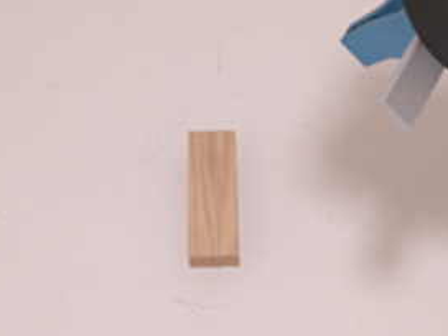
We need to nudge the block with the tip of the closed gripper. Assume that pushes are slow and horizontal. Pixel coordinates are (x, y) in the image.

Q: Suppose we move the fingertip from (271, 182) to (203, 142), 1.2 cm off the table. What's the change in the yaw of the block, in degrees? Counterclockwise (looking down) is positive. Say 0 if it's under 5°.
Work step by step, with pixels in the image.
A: In the image, it goes mostly left.
The center of mass is at (213, 197).
The push's line passes above the center of mass.
Pushing left, above the center of mass, turns it counterclockwise.
Answer: 29
